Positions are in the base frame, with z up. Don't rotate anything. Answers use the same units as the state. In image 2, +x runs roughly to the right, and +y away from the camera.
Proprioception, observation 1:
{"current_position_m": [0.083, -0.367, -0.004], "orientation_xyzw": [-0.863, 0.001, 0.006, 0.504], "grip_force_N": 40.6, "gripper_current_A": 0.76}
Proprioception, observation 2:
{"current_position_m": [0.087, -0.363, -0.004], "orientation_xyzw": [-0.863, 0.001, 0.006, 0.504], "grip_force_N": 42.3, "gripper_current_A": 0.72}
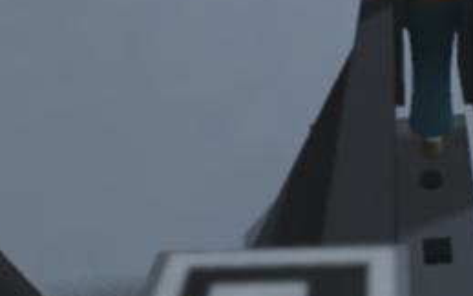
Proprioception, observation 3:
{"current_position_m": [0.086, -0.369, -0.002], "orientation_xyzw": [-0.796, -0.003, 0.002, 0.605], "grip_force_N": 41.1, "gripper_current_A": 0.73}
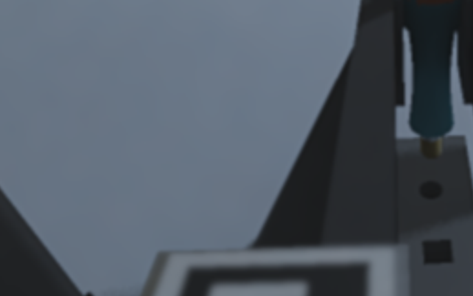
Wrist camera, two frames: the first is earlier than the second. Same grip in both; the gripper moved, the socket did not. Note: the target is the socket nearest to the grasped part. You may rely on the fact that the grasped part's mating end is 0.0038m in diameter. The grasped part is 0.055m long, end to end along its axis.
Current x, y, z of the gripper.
[0.086, -0.369, -0.002]
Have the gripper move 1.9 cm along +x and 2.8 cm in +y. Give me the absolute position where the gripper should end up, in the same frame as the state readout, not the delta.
[0.105, -0.341, -0.002]
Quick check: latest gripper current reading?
0.73 A
